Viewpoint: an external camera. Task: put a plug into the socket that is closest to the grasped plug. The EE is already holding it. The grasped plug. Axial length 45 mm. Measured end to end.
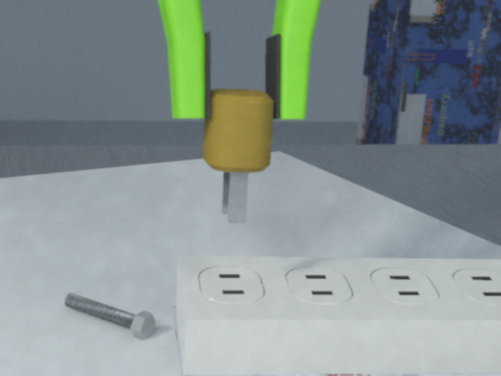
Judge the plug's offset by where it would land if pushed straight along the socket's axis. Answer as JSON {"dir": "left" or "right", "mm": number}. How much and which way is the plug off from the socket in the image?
{"dir": "left", "mm": 1.1}

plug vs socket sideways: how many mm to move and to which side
1.1 mm, right

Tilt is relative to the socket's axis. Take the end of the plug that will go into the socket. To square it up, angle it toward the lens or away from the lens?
Away from the lens
